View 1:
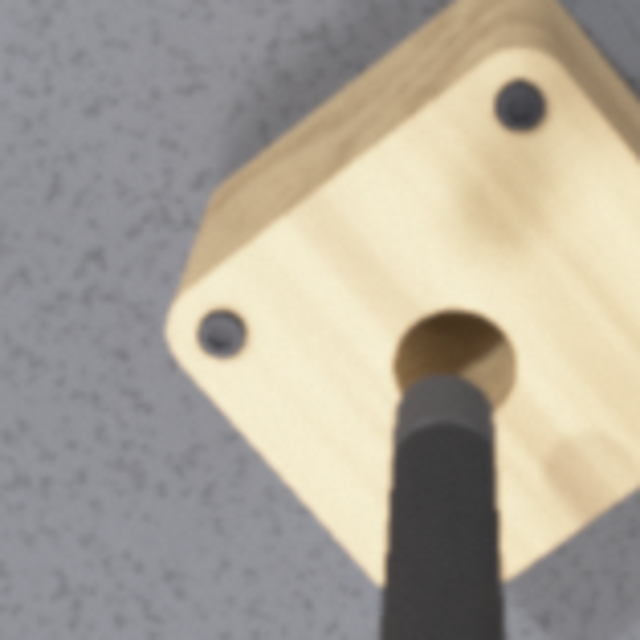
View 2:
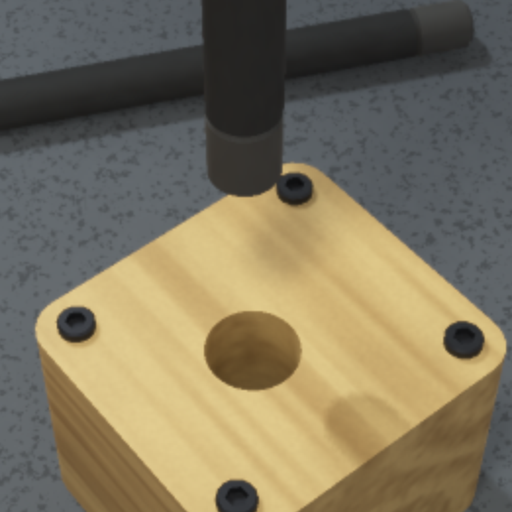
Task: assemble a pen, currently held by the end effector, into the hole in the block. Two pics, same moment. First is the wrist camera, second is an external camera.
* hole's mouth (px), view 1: (455, 367)
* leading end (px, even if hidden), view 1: (444, 417)
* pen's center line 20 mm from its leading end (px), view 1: (443, 517)
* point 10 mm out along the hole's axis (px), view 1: (455, 406)
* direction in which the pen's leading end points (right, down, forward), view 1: [0.02, -0.29, 0.96]
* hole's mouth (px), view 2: (252, 349)
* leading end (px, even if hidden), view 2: (244, 174)
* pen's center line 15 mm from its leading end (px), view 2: (244, 85)
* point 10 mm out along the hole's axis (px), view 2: (252, 303)
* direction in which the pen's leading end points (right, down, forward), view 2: [0.04, 0.65, 0.76]
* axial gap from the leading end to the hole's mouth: 27.5 mm
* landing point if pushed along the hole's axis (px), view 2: (244, 311)
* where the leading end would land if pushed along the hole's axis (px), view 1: (445, 308)

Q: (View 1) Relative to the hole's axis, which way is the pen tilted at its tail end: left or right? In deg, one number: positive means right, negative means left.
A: 0

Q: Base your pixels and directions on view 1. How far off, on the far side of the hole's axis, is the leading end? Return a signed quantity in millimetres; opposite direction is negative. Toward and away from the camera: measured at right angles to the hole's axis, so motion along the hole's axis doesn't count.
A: -6.4

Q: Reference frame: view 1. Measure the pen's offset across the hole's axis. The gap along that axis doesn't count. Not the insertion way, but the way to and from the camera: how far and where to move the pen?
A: 6.4 mm farther from the camera

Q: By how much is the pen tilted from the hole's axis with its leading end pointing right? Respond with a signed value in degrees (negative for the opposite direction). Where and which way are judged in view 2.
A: 0

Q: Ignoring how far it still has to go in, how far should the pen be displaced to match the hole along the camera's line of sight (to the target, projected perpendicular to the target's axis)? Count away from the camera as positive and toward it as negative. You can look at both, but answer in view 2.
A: -6.4 mm

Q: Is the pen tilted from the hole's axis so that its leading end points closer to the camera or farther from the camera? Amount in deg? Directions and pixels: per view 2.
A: 0 degrees
